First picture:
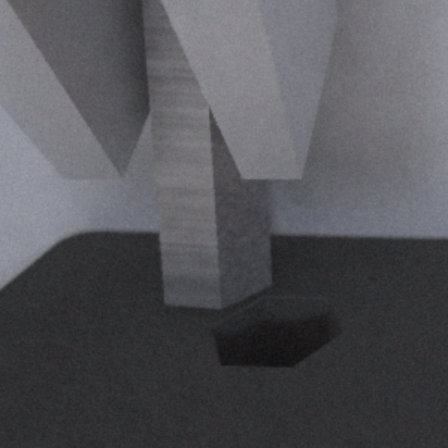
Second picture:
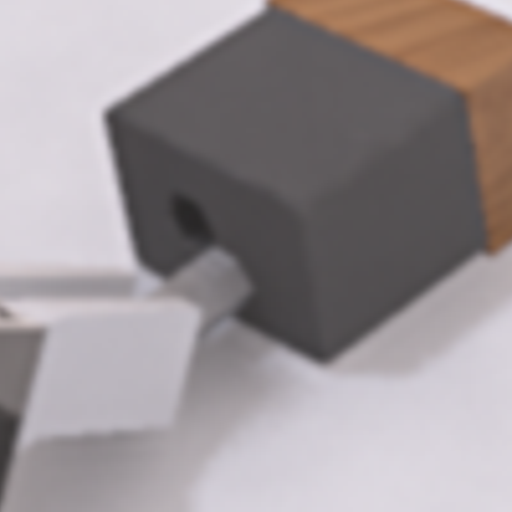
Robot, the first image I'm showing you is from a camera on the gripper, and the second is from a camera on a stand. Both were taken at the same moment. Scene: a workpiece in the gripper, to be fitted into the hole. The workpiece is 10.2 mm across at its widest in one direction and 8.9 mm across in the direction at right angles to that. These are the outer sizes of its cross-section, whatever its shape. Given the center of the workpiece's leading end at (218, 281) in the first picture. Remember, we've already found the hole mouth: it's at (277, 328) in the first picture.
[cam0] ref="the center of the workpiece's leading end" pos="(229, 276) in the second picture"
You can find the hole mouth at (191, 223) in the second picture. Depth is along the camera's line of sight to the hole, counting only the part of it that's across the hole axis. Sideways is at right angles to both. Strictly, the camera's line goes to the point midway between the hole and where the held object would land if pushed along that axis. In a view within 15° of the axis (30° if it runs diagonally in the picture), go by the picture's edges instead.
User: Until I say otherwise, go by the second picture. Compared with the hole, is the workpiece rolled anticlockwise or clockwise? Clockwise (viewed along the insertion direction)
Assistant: Clockwise
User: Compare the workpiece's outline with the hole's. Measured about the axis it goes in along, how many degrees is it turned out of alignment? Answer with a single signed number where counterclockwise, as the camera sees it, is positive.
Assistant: -5 degrees
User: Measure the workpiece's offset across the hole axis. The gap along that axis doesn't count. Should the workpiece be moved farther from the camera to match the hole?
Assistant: Yes
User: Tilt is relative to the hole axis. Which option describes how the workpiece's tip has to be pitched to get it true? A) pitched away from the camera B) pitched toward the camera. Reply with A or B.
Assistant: A
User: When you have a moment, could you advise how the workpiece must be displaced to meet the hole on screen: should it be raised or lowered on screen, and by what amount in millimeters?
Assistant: Raised, 10 mm
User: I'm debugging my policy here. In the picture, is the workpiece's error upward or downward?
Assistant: Downward
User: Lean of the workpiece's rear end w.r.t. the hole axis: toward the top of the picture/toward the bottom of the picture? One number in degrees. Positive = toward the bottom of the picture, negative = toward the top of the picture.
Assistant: 1
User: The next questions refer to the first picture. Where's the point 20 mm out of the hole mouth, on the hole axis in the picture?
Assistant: (261, 100)
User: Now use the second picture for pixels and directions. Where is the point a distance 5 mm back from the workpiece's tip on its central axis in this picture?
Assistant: (205, 293)
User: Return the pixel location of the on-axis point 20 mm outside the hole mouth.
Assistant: (90, 290)
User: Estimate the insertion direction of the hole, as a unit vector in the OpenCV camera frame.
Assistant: [0.67, -0.44, 0.60]
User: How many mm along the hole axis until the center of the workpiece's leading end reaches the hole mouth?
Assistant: 0 mm
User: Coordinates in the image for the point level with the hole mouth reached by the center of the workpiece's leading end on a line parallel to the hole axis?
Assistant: (231, 275)
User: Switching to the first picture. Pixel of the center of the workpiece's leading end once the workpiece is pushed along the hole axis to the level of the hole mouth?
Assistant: (218, 284)
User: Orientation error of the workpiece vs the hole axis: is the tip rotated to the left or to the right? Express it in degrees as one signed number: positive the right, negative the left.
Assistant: -1
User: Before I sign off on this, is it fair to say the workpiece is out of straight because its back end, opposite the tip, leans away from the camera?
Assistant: Yes
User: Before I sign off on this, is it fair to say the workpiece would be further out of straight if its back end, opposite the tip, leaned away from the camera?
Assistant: Yes
